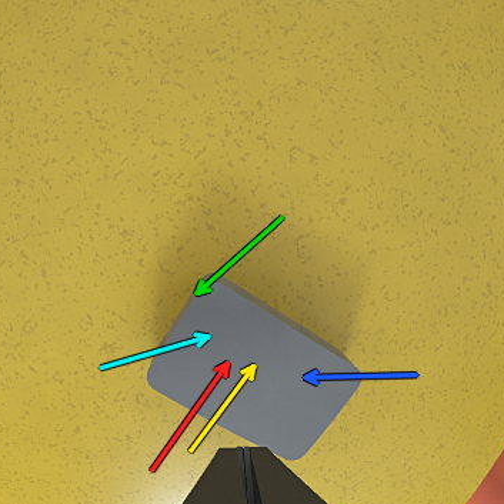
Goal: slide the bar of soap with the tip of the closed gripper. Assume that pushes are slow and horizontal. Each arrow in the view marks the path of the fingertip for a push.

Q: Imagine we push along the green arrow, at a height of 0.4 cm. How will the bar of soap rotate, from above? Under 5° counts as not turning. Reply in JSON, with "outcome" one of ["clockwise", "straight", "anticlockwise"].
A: {"outcome": "anticlockwise"}
